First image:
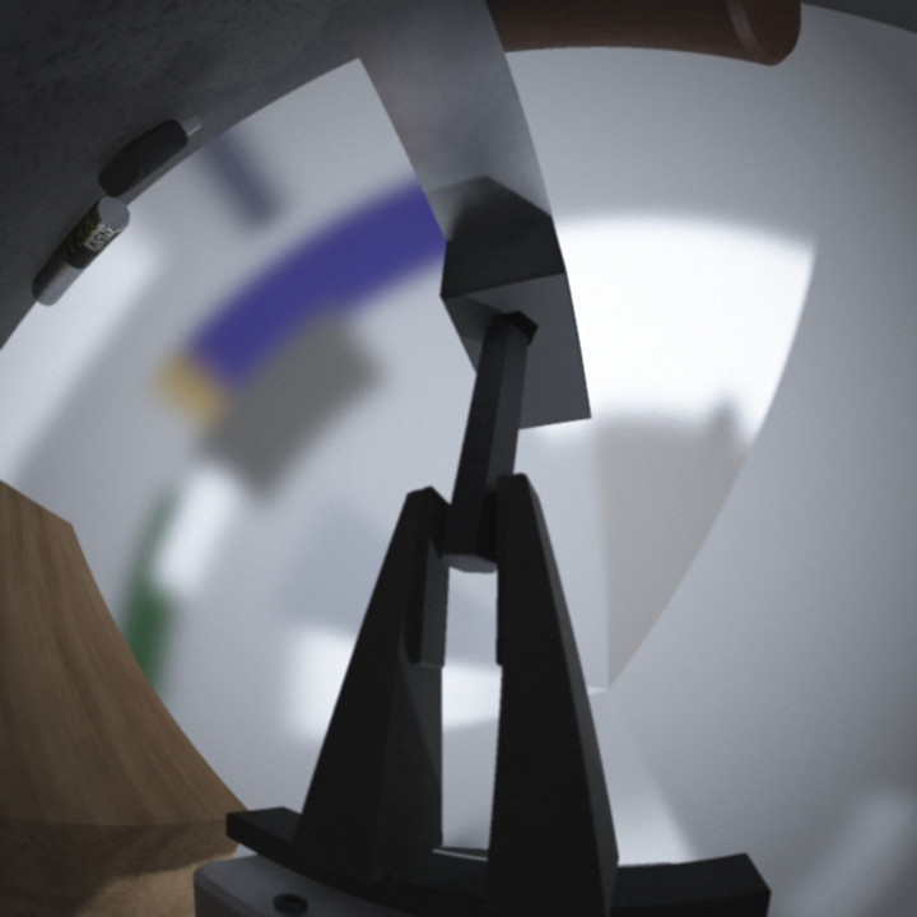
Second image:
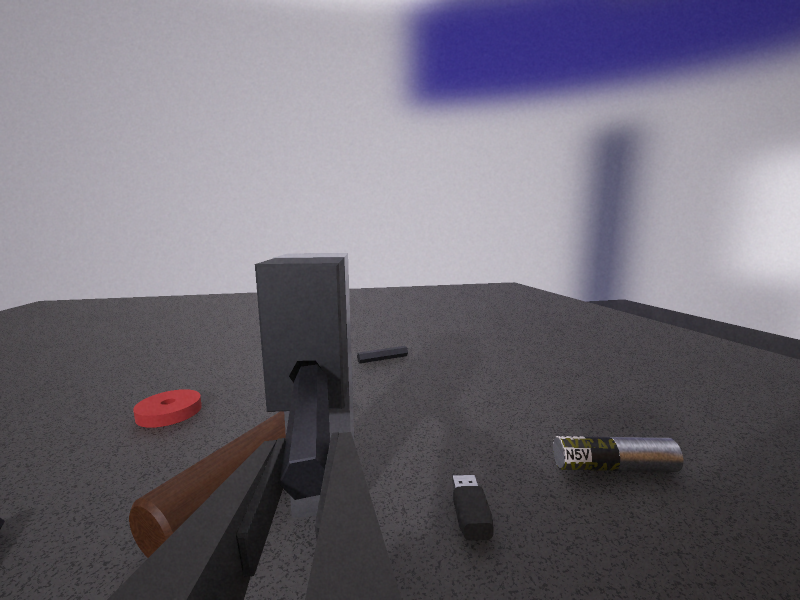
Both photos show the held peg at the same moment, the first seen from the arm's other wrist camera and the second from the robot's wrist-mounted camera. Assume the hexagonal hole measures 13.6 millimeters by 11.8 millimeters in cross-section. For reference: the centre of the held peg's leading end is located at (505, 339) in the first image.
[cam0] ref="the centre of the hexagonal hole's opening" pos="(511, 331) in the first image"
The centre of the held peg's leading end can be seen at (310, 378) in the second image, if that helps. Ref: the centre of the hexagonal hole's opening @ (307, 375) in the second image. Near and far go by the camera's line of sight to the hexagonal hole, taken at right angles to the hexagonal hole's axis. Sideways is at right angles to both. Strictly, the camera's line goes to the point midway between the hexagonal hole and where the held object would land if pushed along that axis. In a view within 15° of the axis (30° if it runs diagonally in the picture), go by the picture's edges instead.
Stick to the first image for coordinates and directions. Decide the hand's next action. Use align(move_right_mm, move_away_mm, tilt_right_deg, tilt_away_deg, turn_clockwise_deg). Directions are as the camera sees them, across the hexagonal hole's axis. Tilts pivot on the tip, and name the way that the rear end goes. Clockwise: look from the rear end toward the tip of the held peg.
align(1.7, -0.4, 8, 0, 4)
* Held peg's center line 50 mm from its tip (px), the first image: (473, 538)
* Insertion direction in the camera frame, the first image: [0.04, -0.85, 0.52]
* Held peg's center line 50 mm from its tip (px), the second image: (306, 465)
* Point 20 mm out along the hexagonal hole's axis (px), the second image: (297, 399)
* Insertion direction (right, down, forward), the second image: [-0.09, -0.19, 0.98]
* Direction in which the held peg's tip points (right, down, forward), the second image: [-0.21, -0.22, 0.95]
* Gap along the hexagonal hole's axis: 2.6 mm
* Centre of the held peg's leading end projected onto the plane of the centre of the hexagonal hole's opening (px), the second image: (311, 375)
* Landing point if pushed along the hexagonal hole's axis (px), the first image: (504, 332)
